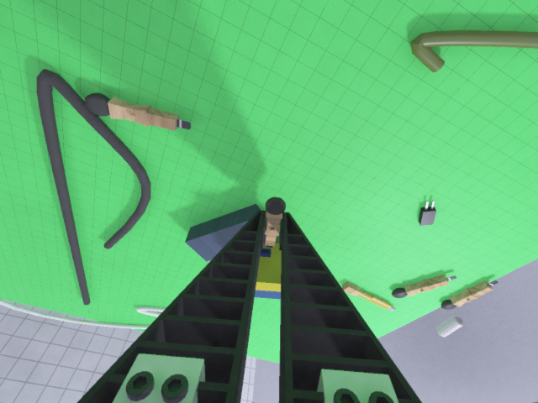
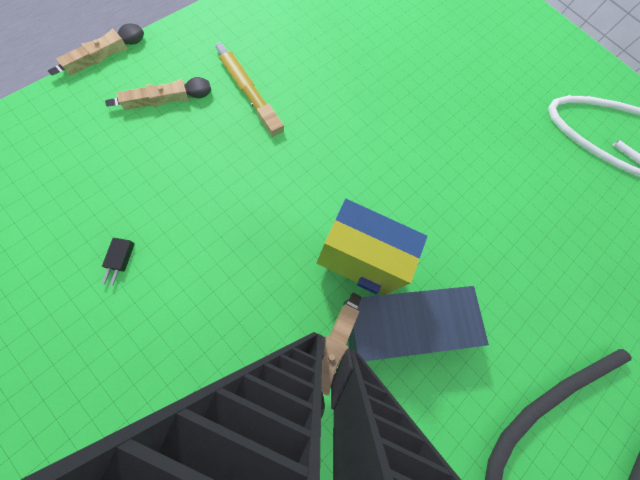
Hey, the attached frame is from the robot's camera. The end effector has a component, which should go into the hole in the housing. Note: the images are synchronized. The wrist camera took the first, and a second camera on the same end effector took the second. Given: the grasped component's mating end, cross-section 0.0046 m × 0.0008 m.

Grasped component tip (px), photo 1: x=269, y=247
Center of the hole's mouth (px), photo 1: x=264, y=251
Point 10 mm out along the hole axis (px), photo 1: x=265, y=242
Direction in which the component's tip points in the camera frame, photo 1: [-0.08, 0.63, 0.77]
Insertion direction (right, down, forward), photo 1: [-0.04, 0.75, 0.66]
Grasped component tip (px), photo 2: x=357, y=294
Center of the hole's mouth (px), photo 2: x=367, y=289
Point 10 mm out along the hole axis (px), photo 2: x=358, y=311
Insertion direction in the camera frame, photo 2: [0.41, -0.86, 0.32]
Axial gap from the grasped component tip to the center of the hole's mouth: 3.8 mm
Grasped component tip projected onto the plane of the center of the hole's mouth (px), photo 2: x=360, y=286
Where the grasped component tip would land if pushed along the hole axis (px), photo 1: x=269, y=250

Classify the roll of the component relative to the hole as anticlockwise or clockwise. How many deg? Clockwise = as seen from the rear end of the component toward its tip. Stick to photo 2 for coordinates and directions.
Can't tell exactly from this view: probably between 28° clockwise and 14° anticlockwise. I'd look again from closer, or from another side.

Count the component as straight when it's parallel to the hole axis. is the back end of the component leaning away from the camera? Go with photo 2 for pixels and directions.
no

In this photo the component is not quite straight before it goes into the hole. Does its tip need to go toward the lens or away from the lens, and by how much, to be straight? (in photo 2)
Toward the lens, 9°

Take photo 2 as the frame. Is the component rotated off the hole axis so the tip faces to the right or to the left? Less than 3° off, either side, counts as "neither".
neither
